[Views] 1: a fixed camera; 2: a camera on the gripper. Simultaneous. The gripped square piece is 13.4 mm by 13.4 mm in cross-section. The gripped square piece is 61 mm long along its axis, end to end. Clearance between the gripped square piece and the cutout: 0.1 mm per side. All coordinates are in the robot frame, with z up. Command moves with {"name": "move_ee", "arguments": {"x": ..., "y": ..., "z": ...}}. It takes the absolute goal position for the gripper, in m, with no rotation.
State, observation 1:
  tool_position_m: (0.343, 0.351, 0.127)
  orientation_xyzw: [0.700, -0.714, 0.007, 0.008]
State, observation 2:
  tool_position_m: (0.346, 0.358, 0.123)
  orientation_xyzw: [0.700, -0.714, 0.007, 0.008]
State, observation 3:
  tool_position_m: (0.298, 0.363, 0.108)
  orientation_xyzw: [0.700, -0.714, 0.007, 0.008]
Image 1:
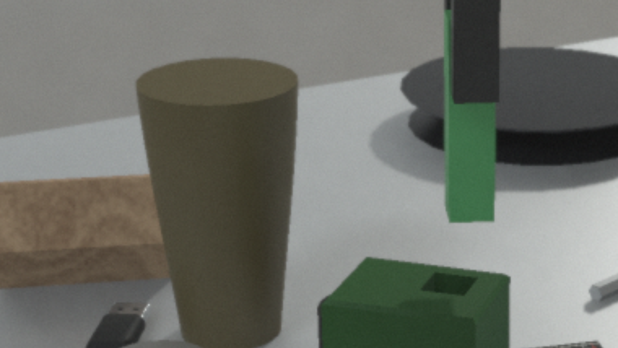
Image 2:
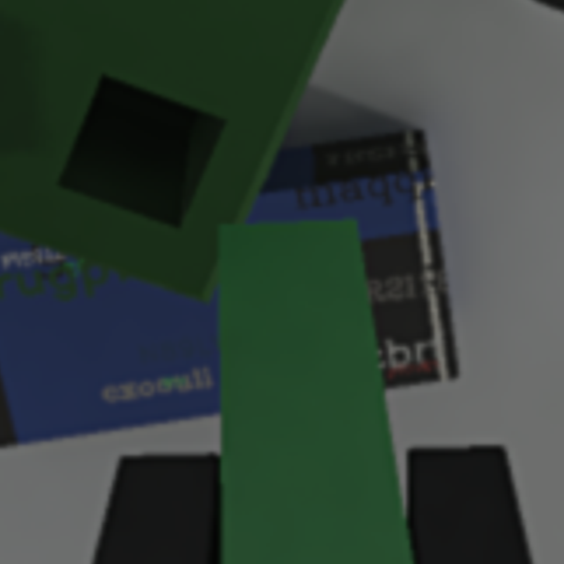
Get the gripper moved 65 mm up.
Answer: {"name": "move_ee", "arguments": {"x": 0.298, "y": 0.363, "z": 0.173}}

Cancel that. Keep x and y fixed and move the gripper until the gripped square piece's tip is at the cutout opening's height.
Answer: {"name": "move_ee", "arguments": {"x": 0.298, "y": 0.363, "z": 0.092}}
